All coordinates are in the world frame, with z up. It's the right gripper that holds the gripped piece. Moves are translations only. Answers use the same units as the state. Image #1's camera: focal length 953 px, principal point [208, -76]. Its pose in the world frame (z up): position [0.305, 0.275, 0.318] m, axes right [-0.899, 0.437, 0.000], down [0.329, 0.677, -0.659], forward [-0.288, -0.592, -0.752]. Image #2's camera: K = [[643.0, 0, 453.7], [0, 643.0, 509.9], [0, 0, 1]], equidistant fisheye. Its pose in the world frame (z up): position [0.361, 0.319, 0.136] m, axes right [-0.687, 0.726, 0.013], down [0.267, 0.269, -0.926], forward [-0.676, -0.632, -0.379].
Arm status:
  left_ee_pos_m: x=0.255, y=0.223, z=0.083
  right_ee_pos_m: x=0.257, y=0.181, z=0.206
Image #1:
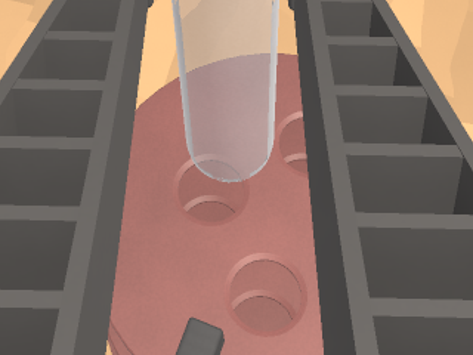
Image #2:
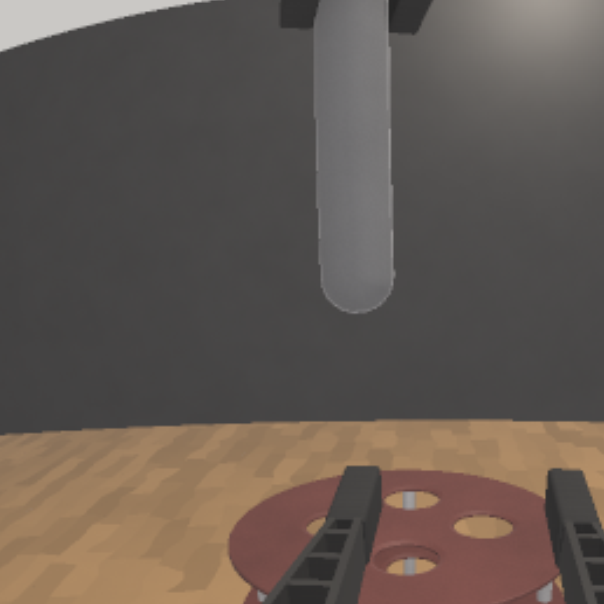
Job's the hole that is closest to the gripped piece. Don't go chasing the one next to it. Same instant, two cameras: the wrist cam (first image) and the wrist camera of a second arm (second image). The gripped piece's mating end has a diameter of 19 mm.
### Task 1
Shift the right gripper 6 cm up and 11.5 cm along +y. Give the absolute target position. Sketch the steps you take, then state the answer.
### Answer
Now at x=0.257, y=0.181, z=0.206
Move by x=0.000, y=0.115, z=0.060
x: 0.257 + 0.000 = 0.257
y: 0.181 + 0.115 = 0.296
z: 0.206 + 0.060 = 0.266
Answer: x=0.257, y=0.296, z=0.266
